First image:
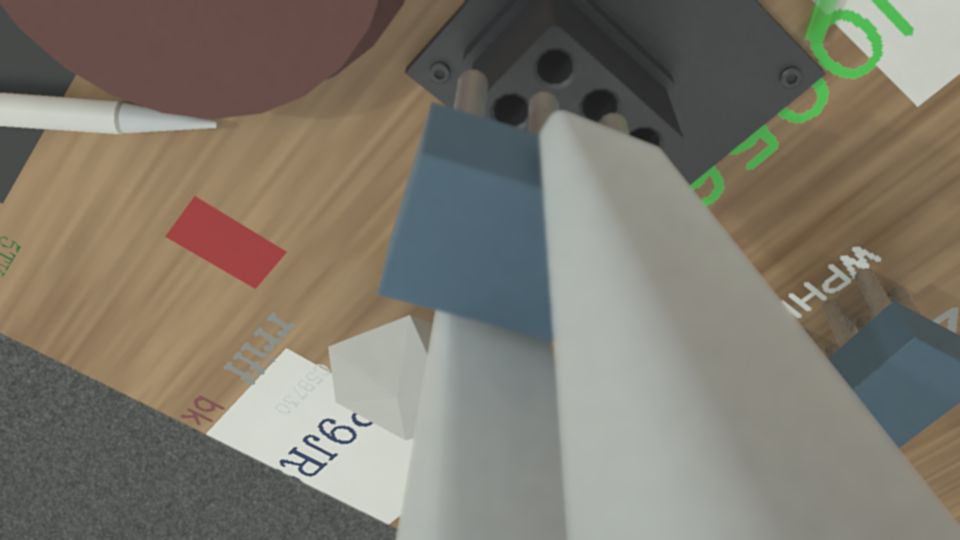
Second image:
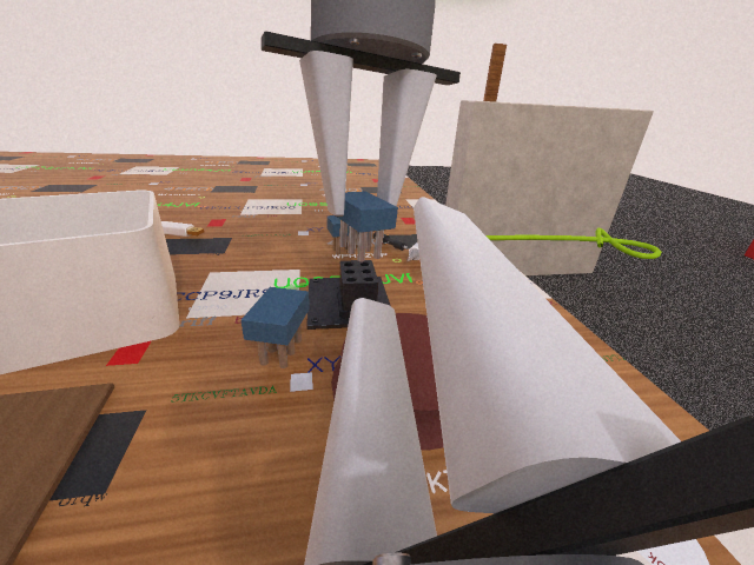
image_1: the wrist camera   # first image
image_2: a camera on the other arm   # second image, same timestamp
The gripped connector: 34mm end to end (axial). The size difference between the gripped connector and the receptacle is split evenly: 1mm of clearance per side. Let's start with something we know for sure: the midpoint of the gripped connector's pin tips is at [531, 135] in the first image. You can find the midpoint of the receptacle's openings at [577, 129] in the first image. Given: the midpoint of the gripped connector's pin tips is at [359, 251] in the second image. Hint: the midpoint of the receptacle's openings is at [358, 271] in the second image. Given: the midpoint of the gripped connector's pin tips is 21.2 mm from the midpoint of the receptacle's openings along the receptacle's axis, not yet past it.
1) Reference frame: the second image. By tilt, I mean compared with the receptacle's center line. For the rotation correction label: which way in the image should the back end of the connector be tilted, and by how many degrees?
Left, 3.2°
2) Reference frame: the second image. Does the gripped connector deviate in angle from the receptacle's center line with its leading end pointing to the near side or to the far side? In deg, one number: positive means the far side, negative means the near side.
-0.5
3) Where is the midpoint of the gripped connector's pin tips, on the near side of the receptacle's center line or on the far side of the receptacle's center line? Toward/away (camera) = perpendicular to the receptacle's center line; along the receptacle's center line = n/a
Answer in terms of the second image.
Near side
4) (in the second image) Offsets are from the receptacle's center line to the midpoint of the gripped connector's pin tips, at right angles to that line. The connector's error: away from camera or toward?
Toward the camera.
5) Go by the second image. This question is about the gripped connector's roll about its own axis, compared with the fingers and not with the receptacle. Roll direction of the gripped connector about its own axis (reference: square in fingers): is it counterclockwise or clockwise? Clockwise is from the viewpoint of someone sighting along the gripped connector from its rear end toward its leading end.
Counterclockwise
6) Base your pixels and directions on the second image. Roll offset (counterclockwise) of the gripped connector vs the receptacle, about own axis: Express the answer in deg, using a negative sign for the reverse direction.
24.0
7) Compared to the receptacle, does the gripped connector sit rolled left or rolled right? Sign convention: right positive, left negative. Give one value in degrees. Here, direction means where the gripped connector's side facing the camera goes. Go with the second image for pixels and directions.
24.0
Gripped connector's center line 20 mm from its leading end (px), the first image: [530, 205]
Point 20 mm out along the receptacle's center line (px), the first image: [585, 183]
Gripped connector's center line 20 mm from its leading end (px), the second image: [362, 222]
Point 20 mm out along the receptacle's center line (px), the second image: [358, 245]
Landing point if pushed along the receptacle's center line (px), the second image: [358, 280]
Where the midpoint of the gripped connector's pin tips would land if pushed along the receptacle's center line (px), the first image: [528, 80]
